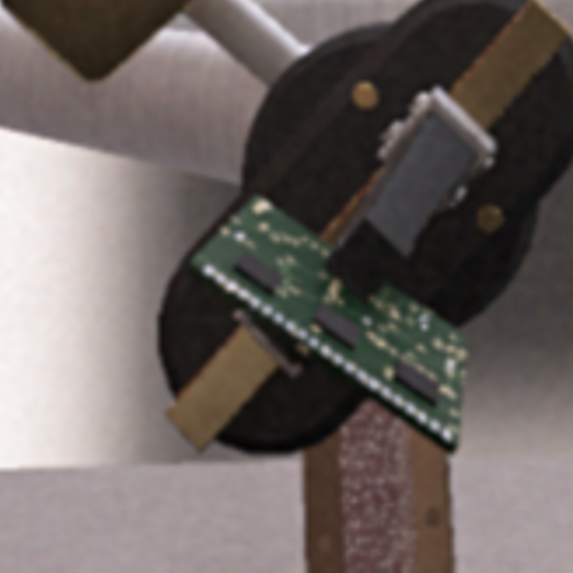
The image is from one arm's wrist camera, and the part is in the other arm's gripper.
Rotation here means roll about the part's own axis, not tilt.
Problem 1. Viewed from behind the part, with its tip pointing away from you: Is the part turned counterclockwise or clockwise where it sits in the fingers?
Clockwise
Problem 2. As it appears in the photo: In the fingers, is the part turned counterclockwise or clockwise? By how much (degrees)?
Counterclockwise, 12 degrees
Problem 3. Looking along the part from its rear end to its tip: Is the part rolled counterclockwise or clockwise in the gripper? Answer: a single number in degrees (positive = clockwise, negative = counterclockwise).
12
